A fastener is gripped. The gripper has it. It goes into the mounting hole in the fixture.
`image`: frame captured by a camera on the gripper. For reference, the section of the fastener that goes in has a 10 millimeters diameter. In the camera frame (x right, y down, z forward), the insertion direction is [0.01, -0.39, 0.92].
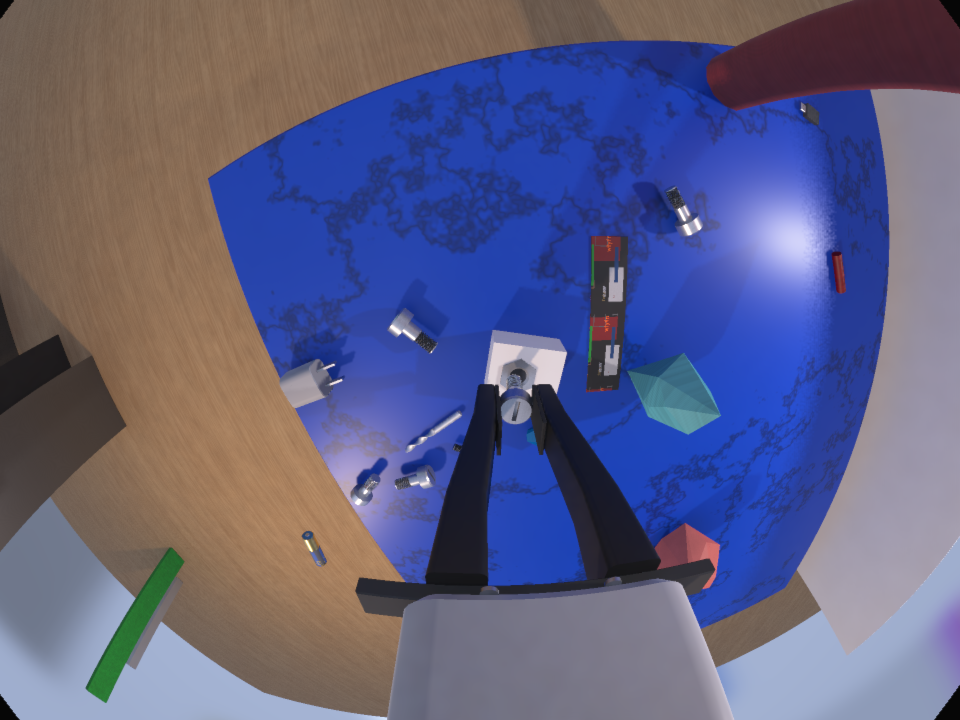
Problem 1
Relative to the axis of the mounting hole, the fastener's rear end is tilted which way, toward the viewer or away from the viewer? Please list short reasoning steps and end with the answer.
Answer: If it were straight, the fastener would be seen about 27° from end-on
It's seen about 30° from end-on
Its rear end leans 30 - 27 = 3° away from the viewer, so its tip points toward the viewer
Answer: Away
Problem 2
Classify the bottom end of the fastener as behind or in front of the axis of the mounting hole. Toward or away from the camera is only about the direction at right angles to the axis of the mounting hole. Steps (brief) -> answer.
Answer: Tip at (513, 381), mounting hole at (518, 377)
Gap along the axis ≈ 7.8 mm
Pushed straight in, it lands at (512, 375)
Its miss has a component of 2.7 px toward the viewer
Scale that way ≈ 1.4 px/mm
Offset = 2.7 / 1.4 = 1.9 mm
Answer: In front
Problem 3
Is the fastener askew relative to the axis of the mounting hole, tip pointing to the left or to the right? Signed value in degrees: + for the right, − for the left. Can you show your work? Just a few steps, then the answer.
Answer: Tip at (513, 381)
30 mm back along its center line: (515, 408)
If it were straight, that would be at (518, 405)
The difference has a component of 3.3 px to the left
At about 1.83 px/mm, that's 3.3 / 1.83 = 1.8 mm
Its rear end leans asin(1.8 / 30) = 3° that way, so its tip points to the right
Answer: +3
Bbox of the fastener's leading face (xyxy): [506, 374, 521, 387]
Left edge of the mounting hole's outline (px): (509, 378)
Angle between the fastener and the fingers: 5°
